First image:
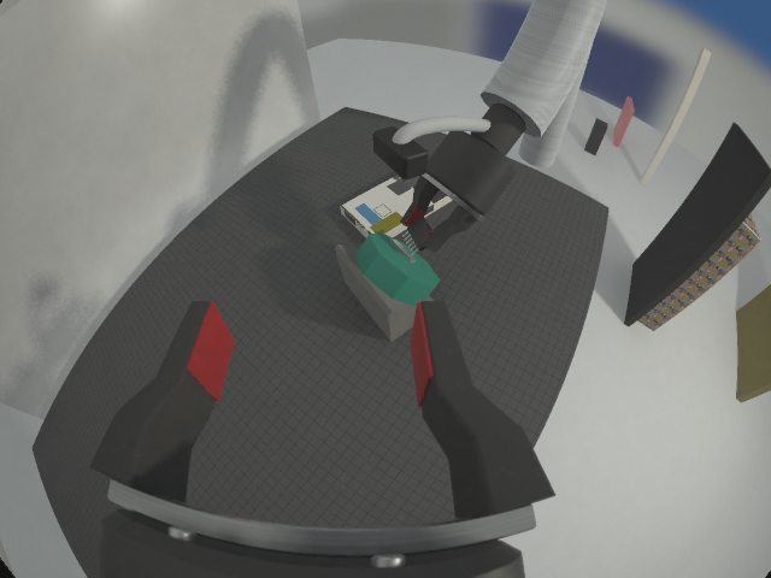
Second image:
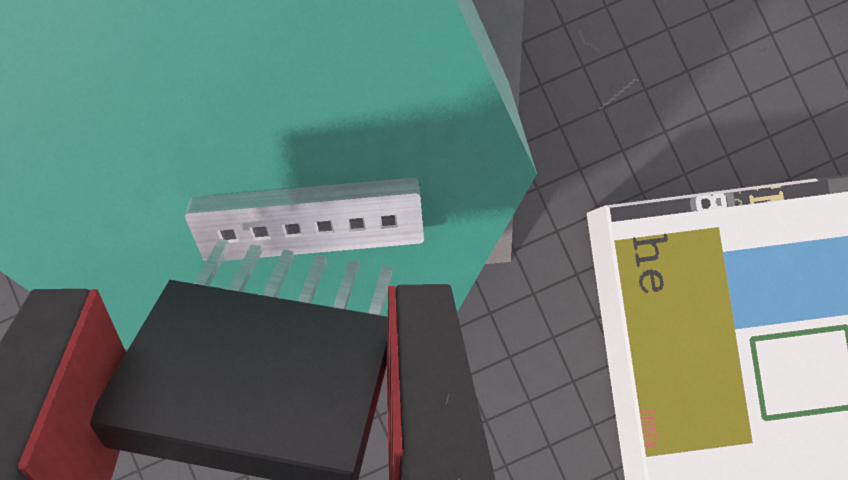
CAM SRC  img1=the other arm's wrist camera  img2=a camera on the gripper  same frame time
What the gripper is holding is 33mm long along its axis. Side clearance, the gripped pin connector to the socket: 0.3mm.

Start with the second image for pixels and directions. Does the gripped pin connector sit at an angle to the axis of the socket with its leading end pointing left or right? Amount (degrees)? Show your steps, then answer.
Leading end at (305, 256)
30 mm back along its center line: (229, 438)
If it were straight, that would be at (287, 438)
The difference has a component of 58.2 px left
At about 8.69 px/mm, that's 58.2 / 8.69 = 6.7 mm
Its rear end leans asin(6.7 / 30) = 13° that way, so its leading end points right
Answer: right, 13°
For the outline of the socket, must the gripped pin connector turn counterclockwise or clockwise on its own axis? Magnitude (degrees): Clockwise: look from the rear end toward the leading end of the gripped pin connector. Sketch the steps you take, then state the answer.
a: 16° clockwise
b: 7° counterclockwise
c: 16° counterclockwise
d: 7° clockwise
Across its leading end, its midline runs from (219, 242) to (392, 270)
Matched to the socket, that would run from (222, 249) to (391, 263)
So it's rolled about 7° clockwise
Answer: b
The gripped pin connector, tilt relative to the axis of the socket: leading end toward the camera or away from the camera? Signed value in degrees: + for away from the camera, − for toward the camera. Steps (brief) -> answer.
If it were straight, the gripped pin connector would be seen about 46° from end-on
It's seen about 51° from end-on
Its rear end leans 51 - 46 = 5° away from the camera, so its leading end points toward the camera
Answer: -5
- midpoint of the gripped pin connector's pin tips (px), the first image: (407, 245)
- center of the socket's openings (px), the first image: (403, 249)
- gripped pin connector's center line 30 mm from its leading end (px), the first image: (427, 228)
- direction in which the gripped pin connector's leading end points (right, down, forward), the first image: [-0.69, 0.56, 0.46]
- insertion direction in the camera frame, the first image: [-0.56, 0.74, 0.37]
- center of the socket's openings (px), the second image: (308, 229)
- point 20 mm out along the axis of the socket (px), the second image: (298, 329)
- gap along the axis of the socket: 6.0 mm
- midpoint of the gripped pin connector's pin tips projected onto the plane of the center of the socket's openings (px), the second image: (307, 229)
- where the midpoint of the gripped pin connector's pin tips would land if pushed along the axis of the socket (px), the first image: (404, 249)
